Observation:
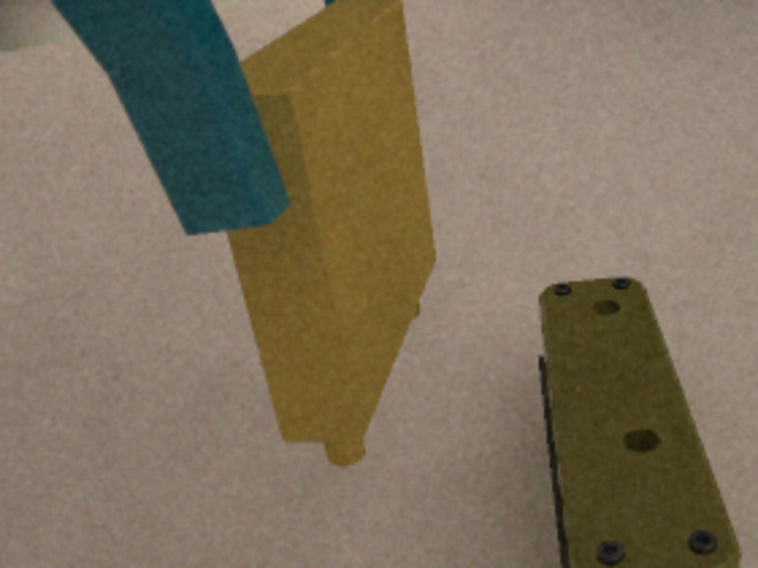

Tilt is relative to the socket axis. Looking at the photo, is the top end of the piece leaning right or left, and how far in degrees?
Right, 1.6°

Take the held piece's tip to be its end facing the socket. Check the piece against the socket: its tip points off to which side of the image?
Left

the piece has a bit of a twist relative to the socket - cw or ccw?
cw

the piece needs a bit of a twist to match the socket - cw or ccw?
ccw

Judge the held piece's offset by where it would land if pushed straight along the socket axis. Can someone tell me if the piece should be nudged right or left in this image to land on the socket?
It should be nudged right.

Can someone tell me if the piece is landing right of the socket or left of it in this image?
It's landing left of it.
